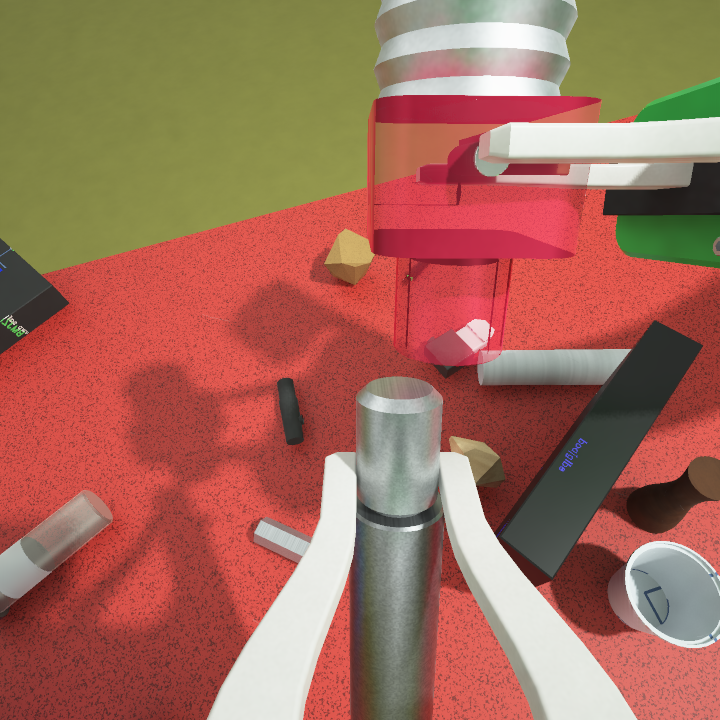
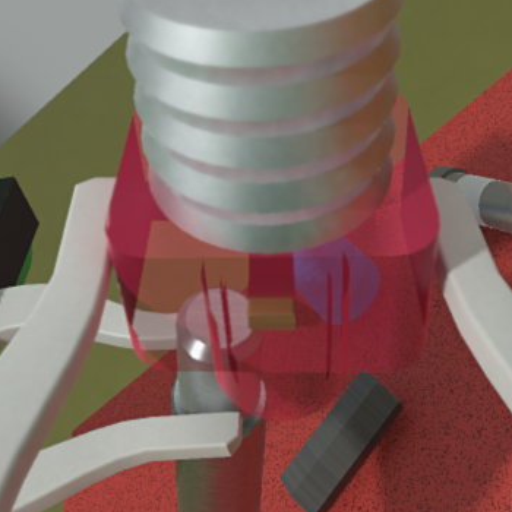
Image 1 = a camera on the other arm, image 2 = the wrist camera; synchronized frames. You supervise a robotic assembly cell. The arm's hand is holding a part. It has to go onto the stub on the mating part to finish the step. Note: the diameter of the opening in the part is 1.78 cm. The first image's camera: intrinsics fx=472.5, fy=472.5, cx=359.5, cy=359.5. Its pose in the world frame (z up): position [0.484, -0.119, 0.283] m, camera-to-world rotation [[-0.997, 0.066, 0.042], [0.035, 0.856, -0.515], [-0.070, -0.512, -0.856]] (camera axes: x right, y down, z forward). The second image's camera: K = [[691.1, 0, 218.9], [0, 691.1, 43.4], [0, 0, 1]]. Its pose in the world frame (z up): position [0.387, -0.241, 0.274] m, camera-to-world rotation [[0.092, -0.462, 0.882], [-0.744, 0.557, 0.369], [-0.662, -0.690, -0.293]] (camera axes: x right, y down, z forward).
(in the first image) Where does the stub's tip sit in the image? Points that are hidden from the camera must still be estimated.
[399, 387]

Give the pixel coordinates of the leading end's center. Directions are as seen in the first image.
[446, 346]

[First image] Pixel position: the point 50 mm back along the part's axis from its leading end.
[467, 83]

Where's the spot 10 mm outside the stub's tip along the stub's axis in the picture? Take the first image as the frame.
[400, 338]

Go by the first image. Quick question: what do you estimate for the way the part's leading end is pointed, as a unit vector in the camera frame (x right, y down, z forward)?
[-0.01, 0.93, 0.37]

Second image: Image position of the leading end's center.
[279, 356]

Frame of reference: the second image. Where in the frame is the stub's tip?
[220, 317]

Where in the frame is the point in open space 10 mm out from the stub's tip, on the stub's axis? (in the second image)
[220, 282]

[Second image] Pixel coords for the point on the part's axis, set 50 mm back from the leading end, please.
[266, 132]

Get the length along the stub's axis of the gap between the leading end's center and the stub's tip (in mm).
5 mm

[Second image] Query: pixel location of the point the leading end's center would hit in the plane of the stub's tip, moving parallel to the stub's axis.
[278, 374]

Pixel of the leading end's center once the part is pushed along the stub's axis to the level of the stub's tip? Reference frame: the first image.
[445, 369]

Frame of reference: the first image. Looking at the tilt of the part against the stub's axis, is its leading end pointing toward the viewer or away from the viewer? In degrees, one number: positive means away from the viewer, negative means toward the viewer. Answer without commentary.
5

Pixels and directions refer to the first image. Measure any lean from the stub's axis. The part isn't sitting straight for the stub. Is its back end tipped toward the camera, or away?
Toward

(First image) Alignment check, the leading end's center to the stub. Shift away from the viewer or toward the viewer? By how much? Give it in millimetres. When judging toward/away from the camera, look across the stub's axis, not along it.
Toward, 13 mm

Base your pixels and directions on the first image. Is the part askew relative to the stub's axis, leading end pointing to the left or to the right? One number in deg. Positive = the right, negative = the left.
-1

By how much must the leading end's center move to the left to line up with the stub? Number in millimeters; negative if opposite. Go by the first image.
9

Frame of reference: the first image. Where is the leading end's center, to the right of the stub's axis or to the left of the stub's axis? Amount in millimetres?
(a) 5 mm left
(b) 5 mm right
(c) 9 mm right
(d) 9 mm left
c
